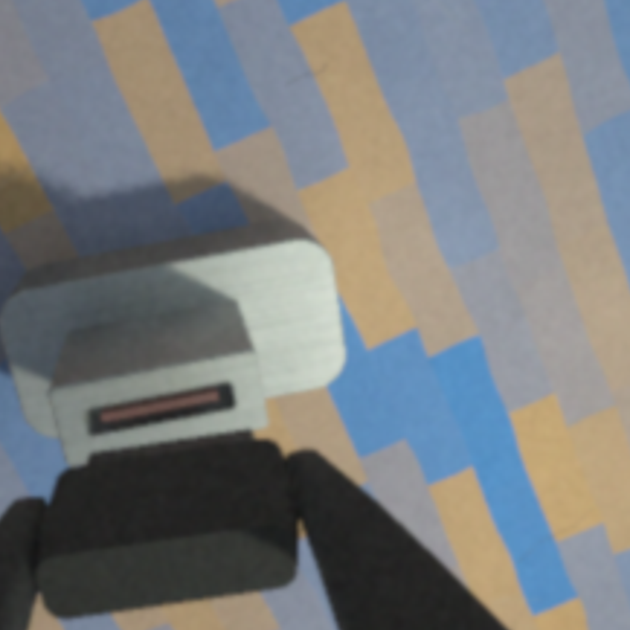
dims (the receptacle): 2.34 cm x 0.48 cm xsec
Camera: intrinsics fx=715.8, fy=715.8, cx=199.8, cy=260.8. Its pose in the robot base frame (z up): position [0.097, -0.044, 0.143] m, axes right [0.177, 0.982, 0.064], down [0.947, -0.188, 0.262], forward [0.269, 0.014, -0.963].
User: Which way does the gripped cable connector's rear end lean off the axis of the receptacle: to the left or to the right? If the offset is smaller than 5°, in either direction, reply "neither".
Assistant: neither

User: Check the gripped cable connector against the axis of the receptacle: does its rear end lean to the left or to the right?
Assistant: left

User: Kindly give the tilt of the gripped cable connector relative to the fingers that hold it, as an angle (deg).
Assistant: 3°

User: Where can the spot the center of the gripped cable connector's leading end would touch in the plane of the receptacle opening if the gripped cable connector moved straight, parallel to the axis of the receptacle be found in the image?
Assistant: [170, 409]

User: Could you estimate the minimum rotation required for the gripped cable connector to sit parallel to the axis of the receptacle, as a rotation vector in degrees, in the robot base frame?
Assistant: [-3, 2, 0]

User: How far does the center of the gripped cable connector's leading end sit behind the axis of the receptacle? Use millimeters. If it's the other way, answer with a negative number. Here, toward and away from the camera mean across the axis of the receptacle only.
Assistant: +0.1

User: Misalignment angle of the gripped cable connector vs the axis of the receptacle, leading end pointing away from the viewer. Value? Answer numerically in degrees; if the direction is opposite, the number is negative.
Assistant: +1

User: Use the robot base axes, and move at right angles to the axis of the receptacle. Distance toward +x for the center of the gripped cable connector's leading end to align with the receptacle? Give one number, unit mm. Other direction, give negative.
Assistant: -0.4

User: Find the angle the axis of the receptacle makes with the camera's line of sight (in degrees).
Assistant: 27°

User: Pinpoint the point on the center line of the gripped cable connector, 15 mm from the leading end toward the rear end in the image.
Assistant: [169, 518]

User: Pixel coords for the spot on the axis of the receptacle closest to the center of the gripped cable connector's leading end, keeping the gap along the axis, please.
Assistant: [160, 453]

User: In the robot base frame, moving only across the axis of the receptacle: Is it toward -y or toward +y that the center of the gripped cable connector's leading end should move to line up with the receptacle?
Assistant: -y

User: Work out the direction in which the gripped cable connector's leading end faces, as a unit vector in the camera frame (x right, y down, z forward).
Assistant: [-0.02, -0.24, 0.97]

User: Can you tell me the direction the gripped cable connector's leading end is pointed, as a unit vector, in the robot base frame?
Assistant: [0.03, 0.04, -1.00]

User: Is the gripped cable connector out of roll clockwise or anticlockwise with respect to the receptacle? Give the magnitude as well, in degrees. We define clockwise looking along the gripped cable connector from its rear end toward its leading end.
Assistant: clockwise, 1°

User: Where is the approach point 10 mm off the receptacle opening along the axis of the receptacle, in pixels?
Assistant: [160, 442]

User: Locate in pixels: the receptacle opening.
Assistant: [159, 409]

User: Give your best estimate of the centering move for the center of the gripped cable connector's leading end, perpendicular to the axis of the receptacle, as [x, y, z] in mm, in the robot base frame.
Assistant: [-0.4, -1.6, 0.0]

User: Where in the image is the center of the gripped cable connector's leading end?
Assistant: [172, 453]

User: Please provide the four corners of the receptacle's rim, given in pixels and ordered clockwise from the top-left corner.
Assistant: [81, 410], [232, 380], [237, 408], [88, 437]
